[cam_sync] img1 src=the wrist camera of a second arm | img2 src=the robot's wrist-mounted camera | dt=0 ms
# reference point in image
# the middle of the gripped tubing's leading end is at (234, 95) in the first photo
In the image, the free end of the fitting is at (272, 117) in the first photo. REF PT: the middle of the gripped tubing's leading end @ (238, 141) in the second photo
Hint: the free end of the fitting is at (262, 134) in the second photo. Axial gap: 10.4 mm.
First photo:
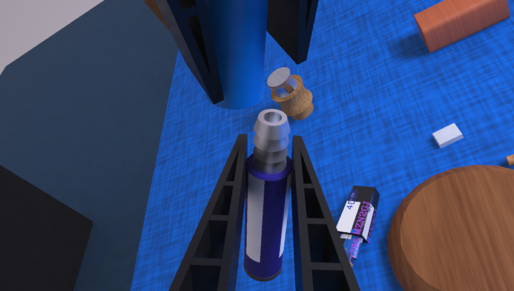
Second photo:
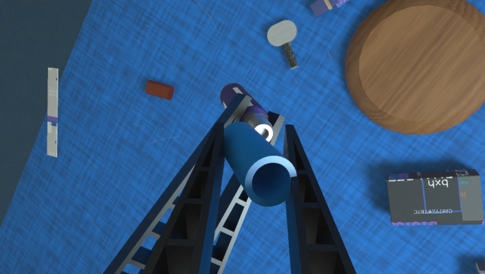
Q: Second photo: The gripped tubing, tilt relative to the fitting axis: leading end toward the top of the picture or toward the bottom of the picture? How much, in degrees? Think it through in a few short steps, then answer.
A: Leading end at (238, 141)
30 mm back along its center line: (259, 166)
If it were straight, that would be at (255, 171)
The difference has a component of 4.3 px toward the top of the picture
At about 2.92 px/mm, that's 4.3 / 2.92 = 1.5 mm
Its rear end leans asin(1.5 / 30) = 3° that way, so its leading end points toward the bottom of the picture
So: 3 degrees down
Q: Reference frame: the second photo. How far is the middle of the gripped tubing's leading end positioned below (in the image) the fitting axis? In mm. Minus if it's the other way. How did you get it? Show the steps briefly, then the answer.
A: Leading end at (238, 141), fitting at (262, 134)
Gap along the axis ≈ 10.4 mm
Pushed straight on, it lands at (233, 132)
Its miss has a component of 3.0 px toward the top of the picture
Scale that way ≈ 2.29 px/mm
Offset = 3.0 / 2.29 = 1.3 mm
So: -1.3
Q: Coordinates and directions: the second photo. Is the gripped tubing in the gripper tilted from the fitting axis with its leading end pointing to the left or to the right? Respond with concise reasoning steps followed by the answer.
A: Leading end at (238, 141)
30 mm back along its center line: (259, 166)
If it were straight, that would be at (255, 171)
The difference has a component of 3.8 px to the right
At about 3.1 px/mm, that's 3.8 / 3.1 = 1.2 mm
Its rear end leans asin(1.2 / 30) = 2° that way, so its leading end points to the left
So: left
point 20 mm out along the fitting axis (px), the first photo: (276, 56)
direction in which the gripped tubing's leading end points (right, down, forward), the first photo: [-0.04, 0.81, 0.58]
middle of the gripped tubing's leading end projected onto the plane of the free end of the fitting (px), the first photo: (234, 125)
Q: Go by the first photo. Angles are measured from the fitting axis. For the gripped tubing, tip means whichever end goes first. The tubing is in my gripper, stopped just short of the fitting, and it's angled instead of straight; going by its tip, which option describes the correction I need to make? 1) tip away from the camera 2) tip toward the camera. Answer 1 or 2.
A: 1
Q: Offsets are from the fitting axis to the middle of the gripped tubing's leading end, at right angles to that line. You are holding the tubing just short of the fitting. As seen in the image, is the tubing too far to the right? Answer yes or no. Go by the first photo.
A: No
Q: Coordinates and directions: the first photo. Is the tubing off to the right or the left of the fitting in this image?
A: The left
